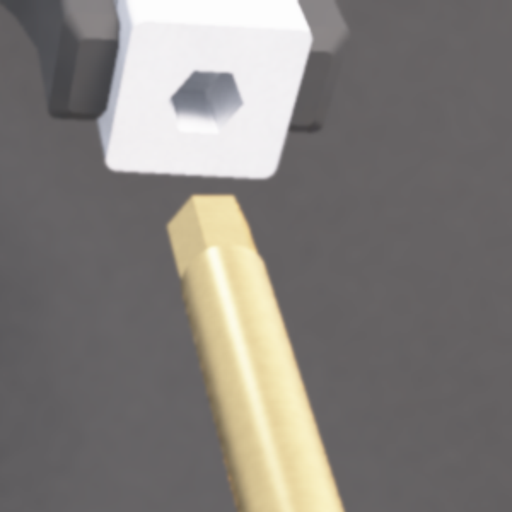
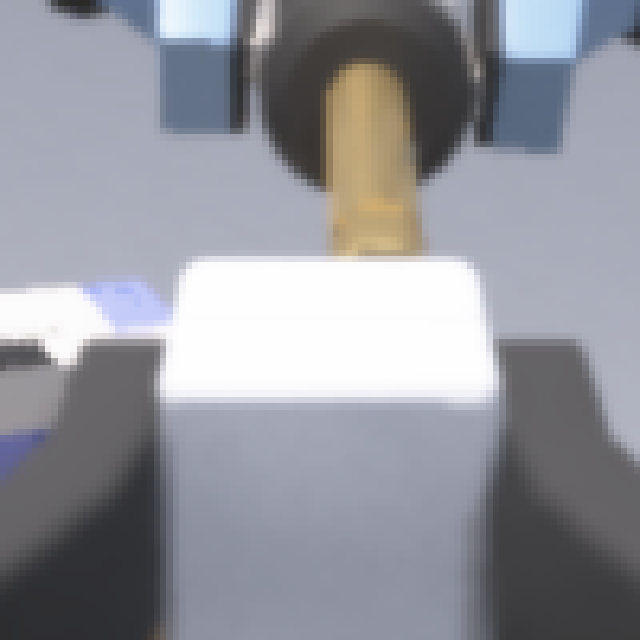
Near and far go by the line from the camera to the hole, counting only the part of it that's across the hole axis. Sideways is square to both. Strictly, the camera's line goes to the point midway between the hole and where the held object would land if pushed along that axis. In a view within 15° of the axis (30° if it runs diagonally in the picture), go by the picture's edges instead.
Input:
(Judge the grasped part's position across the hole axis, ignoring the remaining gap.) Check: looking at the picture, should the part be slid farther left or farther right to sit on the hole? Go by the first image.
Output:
Farther right
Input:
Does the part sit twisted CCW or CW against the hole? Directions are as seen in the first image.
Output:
It sits twisted 3° CCW.
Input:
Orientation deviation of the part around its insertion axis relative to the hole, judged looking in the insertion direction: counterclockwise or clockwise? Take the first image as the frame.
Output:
counterclockwise
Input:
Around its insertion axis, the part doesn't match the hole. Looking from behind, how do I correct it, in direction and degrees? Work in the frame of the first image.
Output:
Clockwise by 3°
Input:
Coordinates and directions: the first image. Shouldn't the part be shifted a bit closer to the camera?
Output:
No
